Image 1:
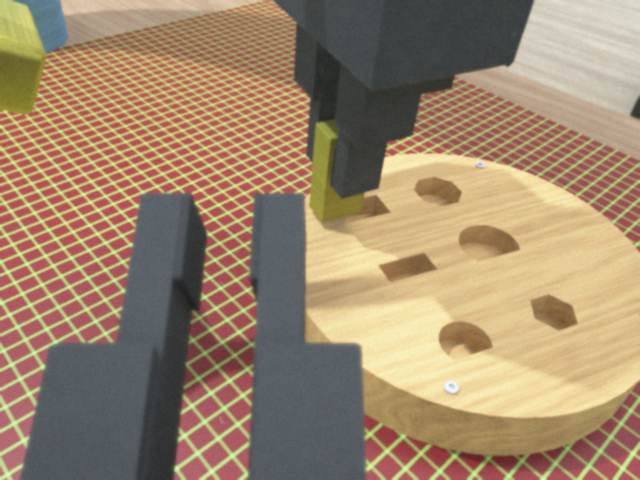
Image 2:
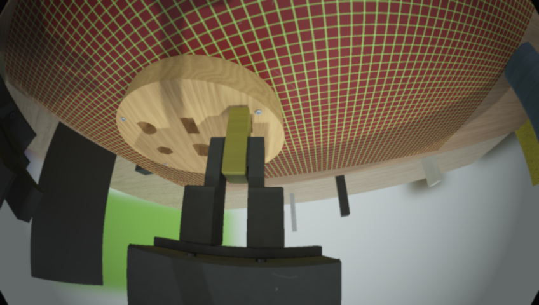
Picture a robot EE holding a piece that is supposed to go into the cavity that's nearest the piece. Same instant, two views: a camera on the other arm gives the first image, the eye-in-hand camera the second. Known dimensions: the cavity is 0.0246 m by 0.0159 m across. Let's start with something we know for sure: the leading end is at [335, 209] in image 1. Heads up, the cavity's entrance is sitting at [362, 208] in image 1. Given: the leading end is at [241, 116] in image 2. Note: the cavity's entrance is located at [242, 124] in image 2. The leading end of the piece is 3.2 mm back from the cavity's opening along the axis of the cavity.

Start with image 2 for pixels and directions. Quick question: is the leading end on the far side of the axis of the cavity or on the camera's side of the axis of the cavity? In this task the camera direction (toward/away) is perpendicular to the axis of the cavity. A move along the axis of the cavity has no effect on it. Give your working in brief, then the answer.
Image 2: leading end at [241, 116], cavity at [242, 124]
Image 1: leading end at [335, 209], cavity at [362, 208]
Let g be the gap along the axis, d the offset away from image 2's camera, and s the offset to the right in image 2
s ≈ -1.4 mm
In image 2 it looks -6.1 mm out along the axis: 0.82 g + 0.57 d = -6.1
In image 1 it looks -13.2 mm across the axis (right is positive): 0.89 d - 0.46 s = -13.2
Solving: g = 3.4 mm, d = -15.6 mm
=> camera's side

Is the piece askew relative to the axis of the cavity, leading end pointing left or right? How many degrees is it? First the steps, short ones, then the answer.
Leading end at [241, 116]
30 mm back along its center line: [238, 152]
If it were straight, that would be at [239, 152]
The difference has a component of 1.8 px left
At about 1.5 px/mm, that's 1.8 / 1.5 = 1.2 mm
Its tail end leans asin(1.2 / 30) = 2° that way, so its leading end points right
=> 2° right

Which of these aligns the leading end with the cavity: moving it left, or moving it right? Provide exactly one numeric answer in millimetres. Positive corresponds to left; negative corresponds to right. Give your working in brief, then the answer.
Leading end at [241, 116], cavity at [242, 124]
Gap along the axis ≈ 3.2 mm
Pushed straight in, it lands at [241, 113]
Its miss has a component of 1.7 px left
Scale that way ≈ 1.27 px/mm
Offset = 1.7 / 1.27 = 1.3 mm
=> -1.3
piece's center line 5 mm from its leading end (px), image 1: [336, 201]
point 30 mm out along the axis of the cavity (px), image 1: [369, 158]
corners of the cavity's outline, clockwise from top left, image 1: [333, 203], [376, 194], [391, 212], [347, 222]
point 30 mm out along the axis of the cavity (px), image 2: [241, 158]
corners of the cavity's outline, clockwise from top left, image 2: [231, 116], [252, 115], [252, 132], [234, 132]
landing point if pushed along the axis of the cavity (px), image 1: [334, 214]

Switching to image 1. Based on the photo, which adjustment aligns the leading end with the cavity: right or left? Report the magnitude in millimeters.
13.4 mm right

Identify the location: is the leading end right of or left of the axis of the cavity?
left
